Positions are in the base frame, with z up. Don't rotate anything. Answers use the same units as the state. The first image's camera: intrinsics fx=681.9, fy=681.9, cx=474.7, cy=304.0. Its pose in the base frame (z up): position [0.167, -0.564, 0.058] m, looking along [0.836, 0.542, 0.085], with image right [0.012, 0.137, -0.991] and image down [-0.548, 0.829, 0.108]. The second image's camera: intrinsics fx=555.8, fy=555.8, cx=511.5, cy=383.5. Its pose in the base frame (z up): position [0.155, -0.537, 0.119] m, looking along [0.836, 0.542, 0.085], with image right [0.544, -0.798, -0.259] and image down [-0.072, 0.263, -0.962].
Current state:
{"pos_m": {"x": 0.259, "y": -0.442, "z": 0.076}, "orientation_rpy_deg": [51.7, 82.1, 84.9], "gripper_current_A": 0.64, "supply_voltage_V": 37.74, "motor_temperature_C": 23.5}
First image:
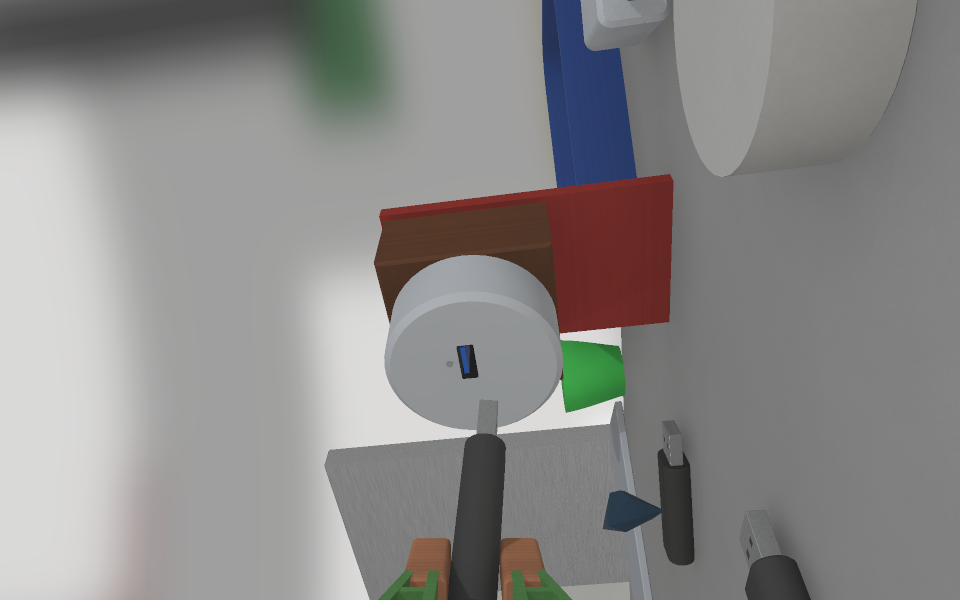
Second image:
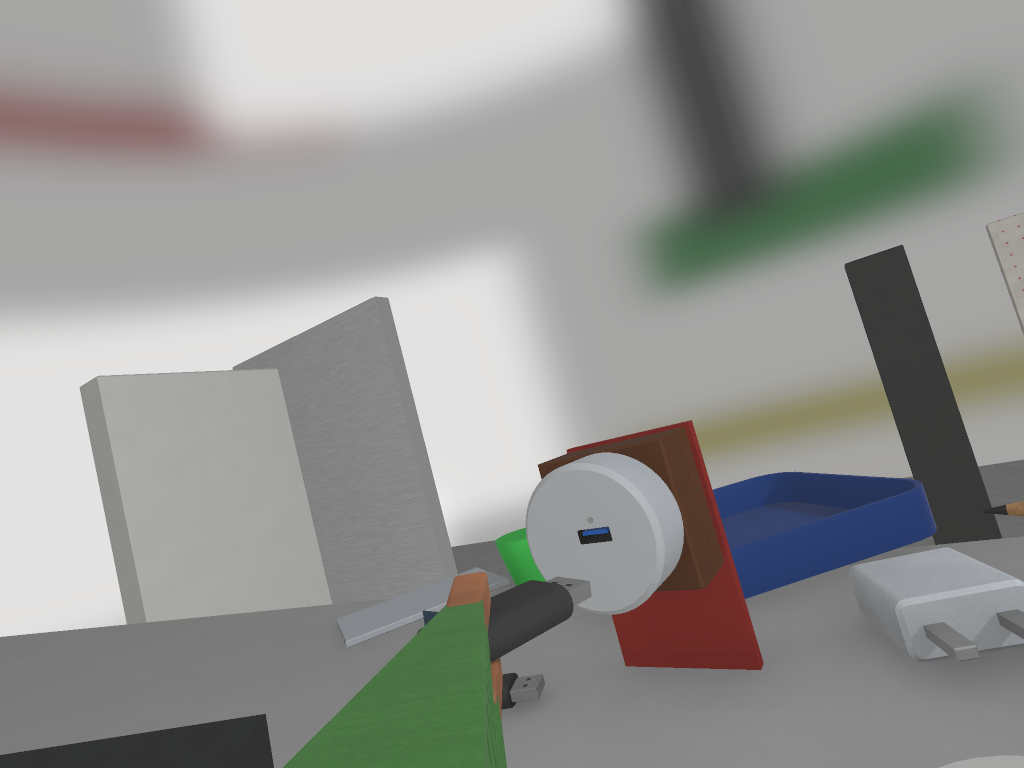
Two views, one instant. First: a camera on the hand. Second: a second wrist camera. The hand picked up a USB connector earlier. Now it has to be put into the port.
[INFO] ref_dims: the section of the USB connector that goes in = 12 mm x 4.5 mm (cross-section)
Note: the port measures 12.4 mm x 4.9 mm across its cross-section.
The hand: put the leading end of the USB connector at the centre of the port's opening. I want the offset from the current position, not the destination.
{"x": 0.029, "y": 0.005, "z": 0.007}
